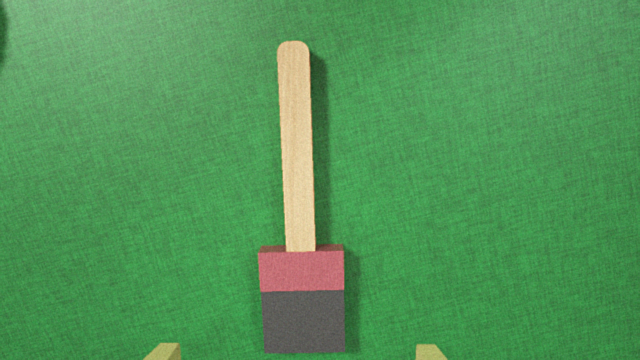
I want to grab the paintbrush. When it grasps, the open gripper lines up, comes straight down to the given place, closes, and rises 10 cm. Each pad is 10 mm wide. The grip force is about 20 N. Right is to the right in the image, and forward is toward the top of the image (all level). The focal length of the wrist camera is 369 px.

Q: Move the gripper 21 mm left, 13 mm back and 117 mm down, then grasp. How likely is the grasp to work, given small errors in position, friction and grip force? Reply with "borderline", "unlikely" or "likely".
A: unlikely

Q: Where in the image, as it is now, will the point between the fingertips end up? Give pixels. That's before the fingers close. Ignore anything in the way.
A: [277, 258]

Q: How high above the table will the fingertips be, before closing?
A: 4 mm

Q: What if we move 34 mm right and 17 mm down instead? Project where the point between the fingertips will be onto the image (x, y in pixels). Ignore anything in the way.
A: [390, 327]

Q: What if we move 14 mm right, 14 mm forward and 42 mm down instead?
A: [335, 265]

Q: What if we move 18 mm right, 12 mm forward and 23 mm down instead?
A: [348, 291]
